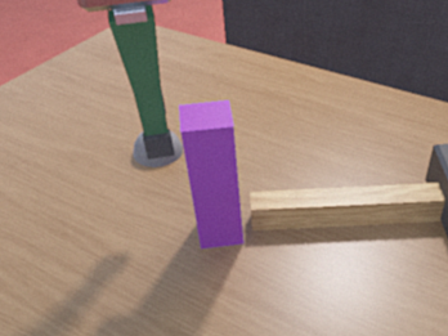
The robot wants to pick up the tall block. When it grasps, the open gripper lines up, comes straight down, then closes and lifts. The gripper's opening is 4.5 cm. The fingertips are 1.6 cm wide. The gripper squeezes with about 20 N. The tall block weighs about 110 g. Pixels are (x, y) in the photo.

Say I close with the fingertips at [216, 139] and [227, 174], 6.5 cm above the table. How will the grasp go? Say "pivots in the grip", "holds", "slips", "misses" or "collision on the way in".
collision on the way in
